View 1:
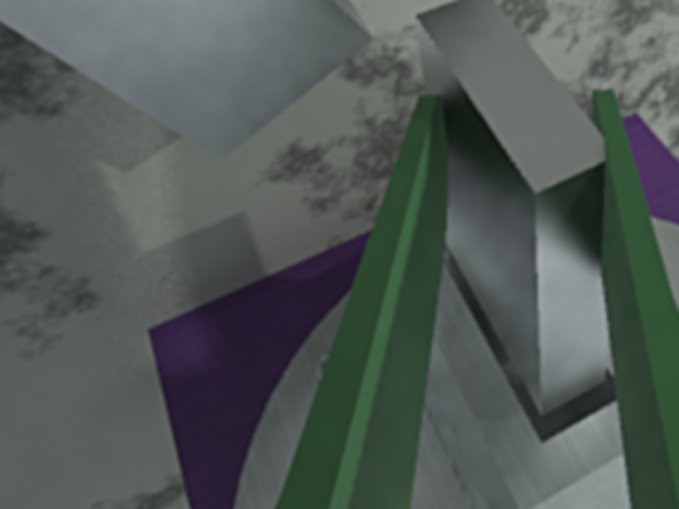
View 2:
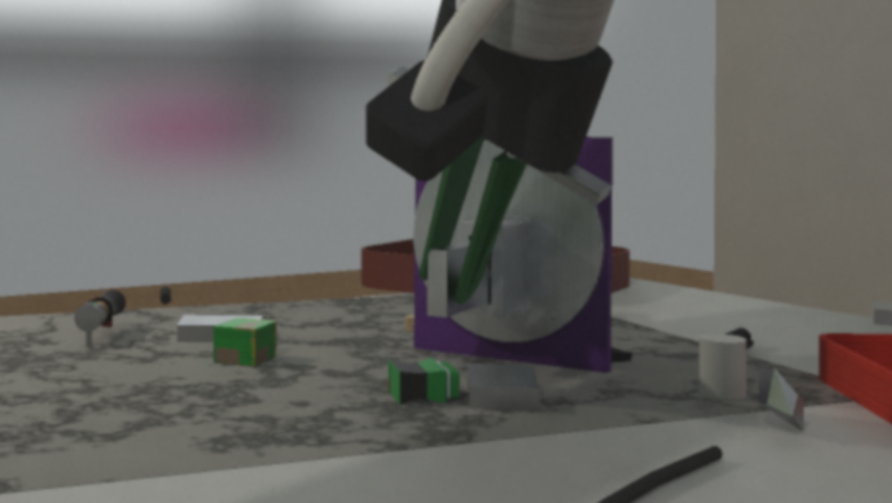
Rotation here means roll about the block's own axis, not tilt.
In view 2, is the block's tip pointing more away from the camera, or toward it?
away
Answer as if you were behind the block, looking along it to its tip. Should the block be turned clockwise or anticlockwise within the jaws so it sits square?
clockwise
